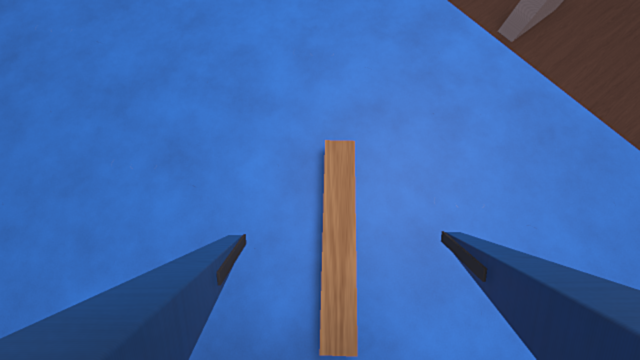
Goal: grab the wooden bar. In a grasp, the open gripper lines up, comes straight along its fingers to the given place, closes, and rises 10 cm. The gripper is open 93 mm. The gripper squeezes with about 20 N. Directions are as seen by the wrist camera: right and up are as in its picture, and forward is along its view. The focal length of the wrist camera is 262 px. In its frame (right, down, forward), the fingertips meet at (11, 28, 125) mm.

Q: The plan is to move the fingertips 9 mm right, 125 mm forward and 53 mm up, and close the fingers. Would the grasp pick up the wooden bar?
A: No.

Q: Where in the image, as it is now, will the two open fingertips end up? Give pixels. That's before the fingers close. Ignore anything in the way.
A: (293, 154) and (390, 152)

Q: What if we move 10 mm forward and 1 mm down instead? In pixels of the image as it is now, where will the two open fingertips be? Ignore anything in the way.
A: (251, 236) and (432, 233)

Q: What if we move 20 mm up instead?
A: (246, 197) and (440, 194)

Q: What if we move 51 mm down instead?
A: (247, 346) and (441, 344)

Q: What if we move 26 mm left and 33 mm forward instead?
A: (219, 226) and (372, 224)

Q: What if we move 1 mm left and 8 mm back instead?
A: (238, 242) and (446, 239)

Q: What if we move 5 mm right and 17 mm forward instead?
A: (265, 231) and (436, 229)

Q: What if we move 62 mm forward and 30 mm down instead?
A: (270, 261) and (400, 259)

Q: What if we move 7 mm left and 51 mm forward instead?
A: (257, 221) and (395, 219)
